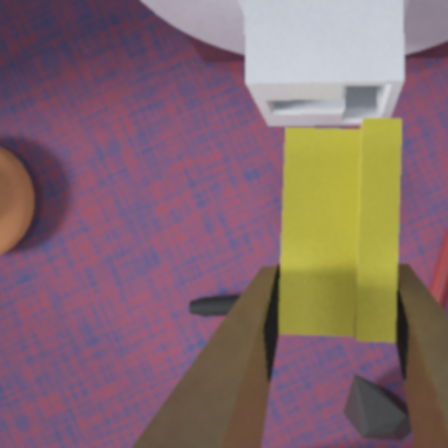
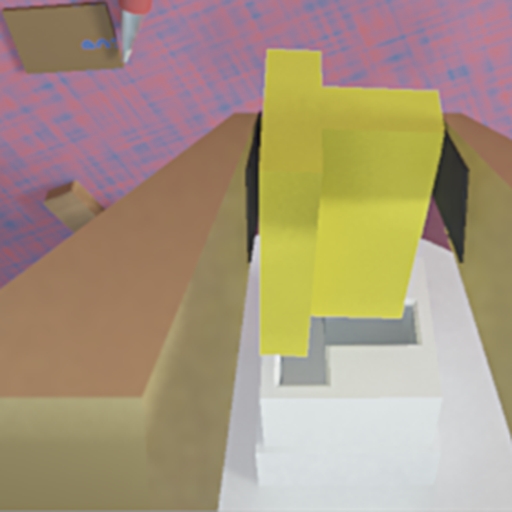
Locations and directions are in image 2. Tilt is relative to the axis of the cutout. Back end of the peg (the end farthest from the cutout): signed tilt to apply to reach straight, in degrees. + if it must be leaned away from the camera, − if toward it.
2°
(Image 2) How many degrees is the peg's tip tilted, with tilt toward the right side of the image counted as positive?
-3°
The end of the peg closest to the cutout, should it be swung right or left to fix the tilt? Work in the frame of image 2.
It should be swung right.
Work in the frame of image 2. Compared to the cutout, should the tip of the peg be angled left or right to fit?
Right.
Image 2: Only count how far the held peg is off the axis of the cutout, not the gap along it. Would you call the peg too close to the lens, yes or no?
No
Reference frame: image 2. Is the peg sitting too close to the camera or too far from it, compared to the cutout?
Too far
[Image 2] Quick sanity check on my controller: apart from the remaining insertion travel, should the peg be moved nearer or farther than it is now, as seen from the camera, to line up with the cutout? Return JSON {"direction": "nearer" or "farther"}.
{"direction": "nearer"}
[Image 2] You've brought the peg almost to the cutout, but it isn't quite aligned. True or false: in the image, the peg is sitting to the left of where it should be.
True
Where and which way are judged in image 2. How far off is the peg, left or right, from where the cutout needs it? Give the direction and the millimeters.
4.3 mm left
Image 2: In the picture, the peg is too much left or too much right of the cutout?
Too much left
